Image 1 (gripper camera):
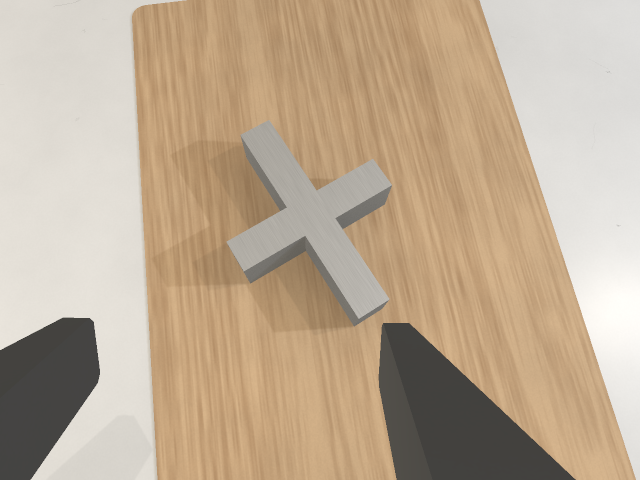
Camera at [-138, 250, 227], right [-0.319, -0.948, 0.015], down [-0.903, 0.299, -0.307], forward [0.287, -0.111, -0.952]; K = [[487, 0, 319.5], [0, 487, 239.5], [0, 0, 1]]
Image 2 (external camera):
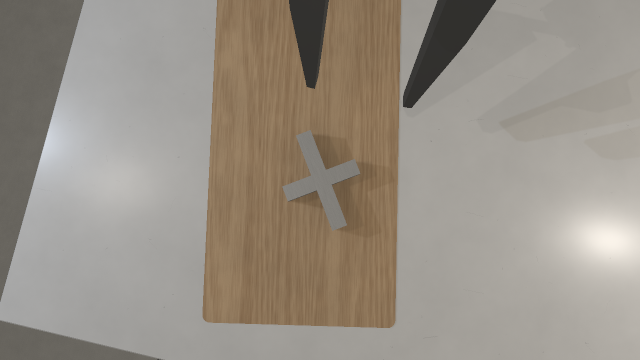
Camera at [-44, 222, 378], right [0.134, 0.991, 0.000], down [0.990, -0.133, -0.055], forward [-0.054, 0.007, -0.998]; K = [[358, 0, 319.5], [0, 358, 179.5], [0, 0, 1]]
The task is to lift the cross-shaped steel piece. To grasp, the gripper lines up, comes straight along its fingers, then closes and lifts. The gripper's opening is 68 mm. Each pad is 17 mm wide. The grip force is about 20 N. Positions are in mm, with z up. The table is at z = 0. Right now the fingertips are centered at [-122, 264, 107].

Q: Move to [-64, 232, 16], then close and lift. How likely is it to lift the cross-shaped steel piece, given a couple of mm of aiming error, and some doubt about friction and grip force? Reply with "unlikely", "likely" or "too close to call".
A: too close to call
